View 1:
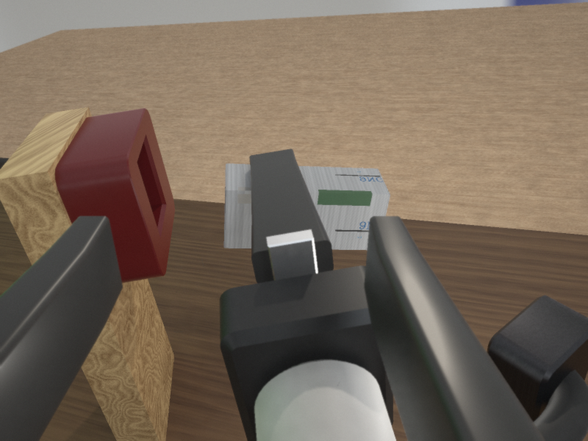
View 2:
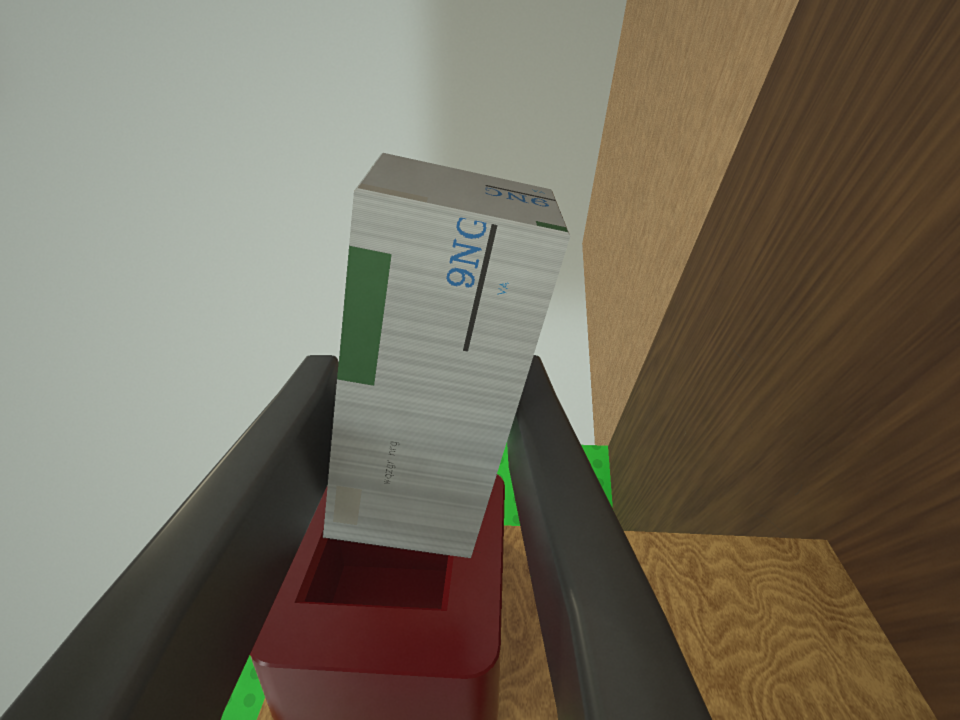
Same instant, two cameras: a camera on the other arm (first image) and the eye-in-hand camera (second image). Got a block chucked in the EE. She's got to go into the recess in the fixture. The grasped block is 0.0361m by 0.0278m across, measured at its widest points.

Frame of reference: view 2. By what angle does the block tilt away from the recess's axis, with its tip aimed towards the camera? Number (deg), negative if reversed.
-4
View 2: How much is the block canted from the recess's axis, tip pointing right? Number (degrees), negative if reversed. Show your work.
Tip at (404, 505)
50 mm back along its center line: (435, 347)
If it were straight, that would be at (388, 339)
The difference has a component of 45.0 px right
At about 4.6 px/mm, that's 45.0 / 4.6 = 9.8 mm
Its tail end leans asin(9.8 / 50) = 11° that way, so its tip points left
So: -11
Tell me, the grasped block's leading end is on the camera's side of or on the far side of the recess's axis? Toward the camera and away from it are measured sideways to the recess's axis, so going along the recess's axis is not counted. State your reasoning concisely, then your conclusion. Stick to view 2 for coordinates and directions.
View 2: tip at (404, 505), recess at (383, 555)
View 1: tip at (224, 205), recess at (153, 185)
Let g be the gap along the axis, d the offset away from view 2's camera, and s the offset to the right in view 2
s ≈ 7.6 mm
In view 2 it looks 11.3 mm out along the axis: 0.65 g + 0.76 d - 0.02 s = 11.3
In view 1 it looks 34.5 mm out along the axis: 0.98 g + 0.16 d + 0.14 s = 34.5
Solving: g = 36.8 mm, d = -16.4 mm
So: Camera's side
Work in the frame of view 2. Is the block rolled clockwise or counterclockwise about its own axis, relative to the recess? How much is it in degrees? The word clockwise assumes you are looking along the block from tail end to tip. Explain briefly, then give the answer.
Across its tip, its midline runs from (337, 495) to (469, 515)
Matched to the recess, that would run from (338, 493) to (469, 518)
So it's rolled about 3° counterclockwise
So: 3° counterclockwise
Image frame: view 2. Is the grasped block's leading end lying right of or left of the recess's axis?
Right
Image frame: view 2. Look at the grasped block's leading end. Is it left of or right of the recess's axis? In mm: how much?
7.6 mm right
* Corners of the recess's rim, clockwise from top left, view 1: (146, 138), (165, 203), (160, 233), (138, 164)
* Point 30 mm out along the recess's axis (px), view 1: (207, 176)
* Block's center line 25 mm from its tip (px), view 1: (271, 206)
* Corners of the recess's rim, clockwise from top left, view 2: (334, 514), (452, 519), (441, 604), (303, 597)
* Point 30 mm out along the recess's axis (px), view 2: (374, 486)
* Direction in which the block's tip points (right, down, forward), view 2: [-0.21, 0.83, 0.52]
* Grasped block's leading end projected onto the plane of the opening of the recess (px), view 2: (413, 595)
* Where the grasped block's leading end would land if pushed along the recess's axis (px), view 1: (156, 217)
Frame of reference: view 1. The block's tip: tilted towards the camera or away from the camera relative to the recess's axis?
Towards
